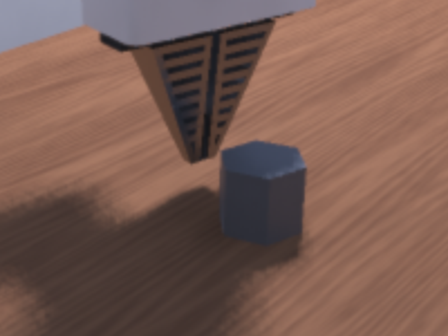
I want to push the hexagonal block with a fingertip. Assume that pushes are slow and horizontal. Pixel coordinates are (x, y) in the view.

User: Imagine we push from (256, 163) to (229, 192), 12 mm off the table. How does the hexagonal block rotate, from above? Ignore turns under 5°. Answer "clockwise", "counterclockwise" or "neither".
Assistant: counterclockwise
